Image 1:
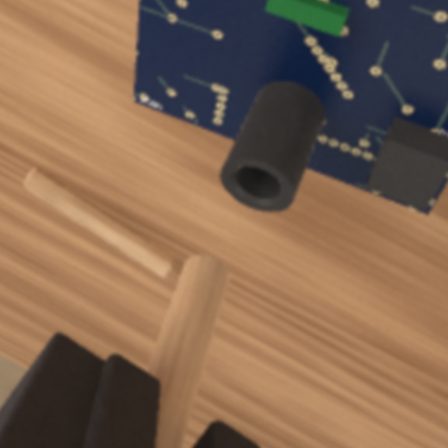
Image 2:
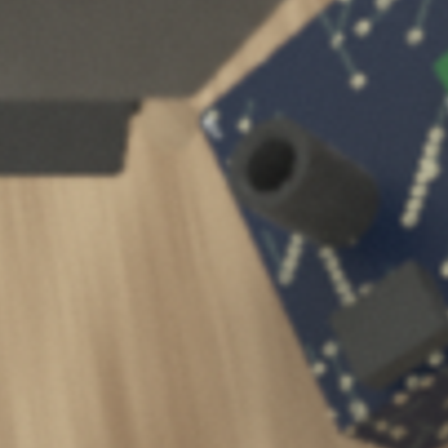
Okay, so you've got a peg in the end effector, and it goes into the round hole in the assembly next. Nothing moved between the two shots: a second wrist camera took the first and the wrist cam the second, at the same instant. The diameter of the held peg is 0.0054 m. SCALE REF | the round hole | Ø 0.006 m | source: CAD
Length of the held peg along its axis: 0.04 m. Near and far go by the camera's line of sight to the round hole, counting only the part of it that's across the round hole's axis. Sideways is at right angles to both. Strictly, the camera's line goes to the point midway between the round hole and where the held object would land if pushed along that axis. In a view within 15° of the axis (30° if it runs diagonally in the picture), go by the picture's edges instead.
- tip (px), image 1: [208, 267]
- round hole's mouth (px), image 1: [256, 186]
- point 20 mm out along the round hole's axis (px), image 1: [194, 328]
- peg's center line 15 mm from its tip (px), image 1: [173, 377]
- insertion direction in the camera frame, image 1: [0.37, -0.66, 0.65]
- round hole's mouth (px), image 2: [267, 163]
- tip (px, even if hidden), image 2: [176, 129]
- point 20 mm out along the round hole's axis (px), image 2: [146, 89]
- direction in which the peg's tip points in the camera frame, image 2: [0.47, 0.21, 0.86]
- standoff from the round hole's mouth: 11.3 mm
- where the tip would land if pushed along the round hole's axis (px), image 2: [242, 167]
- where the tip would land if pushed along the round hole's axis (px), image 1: [241, 193]

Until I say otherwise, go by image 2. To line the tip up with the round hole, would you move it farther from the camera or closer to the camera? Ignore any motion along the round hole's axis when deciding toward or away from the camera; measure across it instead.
closer

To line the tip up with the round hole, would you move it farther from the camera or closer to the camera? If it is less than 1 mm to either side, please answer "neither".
closer

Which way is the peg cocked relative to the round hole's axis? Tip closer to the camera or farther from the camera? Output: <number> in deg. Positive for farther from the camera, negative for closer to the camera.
11

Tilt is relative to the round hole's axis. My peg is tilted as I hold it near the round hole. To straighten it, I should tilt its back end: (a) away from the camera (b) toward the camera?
a

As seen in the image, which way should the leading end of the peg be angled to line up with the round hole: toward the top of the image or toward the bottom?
top

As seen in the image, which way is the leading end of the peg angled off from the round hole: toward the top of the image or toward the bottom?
bottom

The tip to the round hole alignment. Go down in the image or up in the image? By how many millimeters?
up, 1.7 mm

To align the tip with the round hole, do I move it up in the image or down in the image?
up

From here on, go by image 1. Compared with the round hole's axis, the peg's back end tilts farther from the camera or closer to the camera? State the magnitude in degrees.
closer, 13 degrees

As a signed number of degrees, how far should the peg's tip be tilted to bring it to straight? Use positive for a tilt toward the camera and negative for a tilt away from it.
+13°
